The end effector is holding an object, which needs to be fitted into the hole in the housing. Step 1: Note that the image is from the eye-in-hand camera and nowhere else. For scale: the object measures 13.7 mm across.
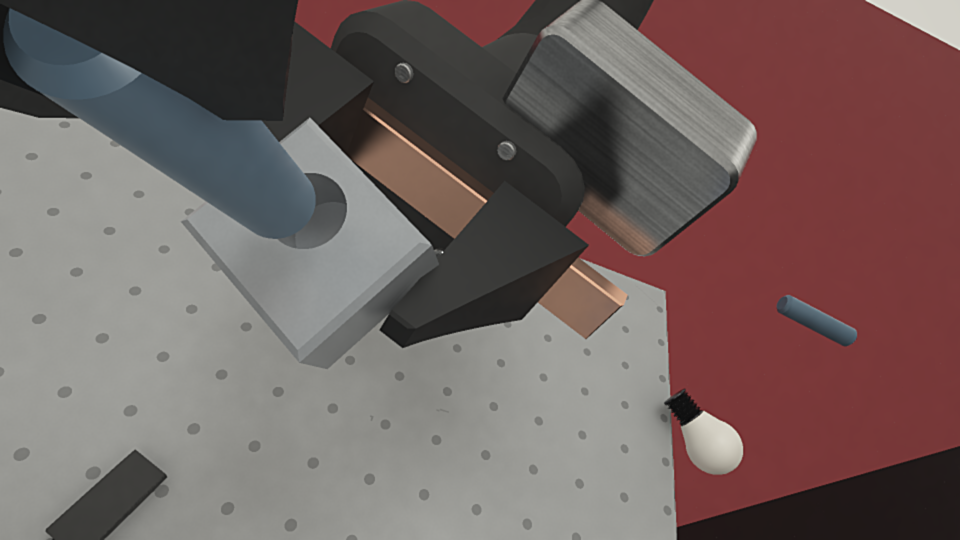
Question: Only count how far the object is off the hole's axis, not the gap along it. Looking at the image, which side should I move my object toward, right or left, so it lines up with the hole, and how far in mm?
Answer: Right, 1 mm
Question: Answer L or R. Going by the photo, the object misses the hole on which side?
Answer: L
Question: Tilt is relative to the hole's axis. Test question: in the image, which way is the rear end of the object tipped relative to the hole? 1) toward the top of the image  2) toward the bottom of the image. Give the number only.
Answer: 2
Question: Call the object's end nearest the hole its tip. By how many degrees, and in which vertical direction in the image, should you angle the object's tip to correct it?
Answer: 4° down
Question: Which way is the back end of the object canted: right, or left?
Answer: It's canted right.
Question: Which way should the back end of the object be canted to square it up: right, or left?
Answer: It should be canted left.
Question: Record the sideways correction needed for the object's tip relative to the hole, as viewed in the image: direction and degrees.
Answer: Right, 3°
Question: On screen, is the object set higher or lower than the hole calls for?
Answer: lower
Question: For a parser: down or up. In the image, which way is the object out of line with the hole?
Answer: down
